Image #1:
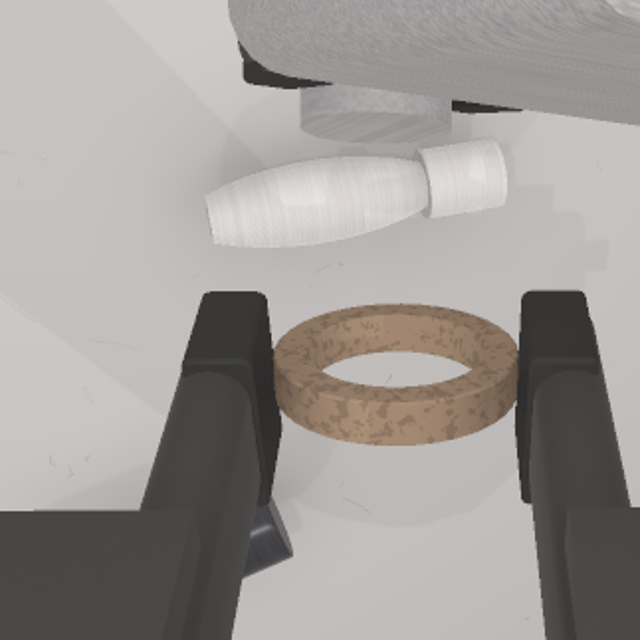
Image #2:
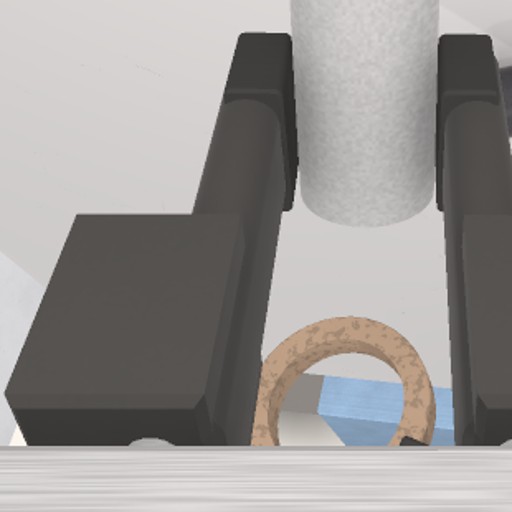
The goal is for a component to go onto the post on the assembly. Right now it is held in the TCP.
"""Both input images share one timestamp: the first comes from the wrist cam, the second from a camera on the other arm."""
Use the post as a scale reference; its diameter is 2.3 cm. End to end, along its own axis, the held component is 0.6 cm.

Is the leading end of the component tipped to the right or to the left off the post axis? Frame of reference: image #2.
Left
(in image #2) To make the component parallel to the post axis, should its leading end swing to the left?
No
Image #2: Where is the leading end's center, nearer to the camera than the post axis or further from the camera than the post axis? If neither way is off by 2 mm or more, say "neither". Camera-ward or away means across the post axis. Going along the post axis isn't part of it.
Nearer
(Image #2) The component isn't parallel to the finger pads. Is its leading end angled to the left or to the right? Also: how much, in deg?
0.8 degrees right
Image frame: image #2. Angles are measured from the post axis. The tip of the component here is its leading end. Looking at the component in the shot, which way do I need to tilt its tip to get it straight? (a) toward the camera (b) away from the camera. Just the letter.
b
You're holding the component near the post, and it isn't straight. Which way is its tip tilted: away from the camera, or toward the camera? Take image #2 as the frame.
toward
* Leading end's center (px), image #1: (396, 348)
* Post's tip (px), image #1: (376, 128)
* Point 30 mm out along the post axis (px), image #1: (376, 326)
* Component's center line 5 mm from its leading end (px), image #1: (396, 381)
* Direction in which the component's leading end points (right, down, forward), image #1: [0.01, -0.90, -0.44]
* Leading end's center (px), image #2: (335, 404)
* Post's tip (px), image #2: (367, 188)
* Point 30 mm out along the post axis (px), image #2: (369, 321)
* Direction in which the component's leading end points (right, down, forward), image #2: [-0.18, -0.63, -0.76]
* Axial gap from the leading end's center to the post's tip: 33.5 mm
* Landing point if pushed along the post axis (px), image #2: (329, 248)
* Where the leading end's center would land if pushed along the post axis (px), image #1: (396, 101)
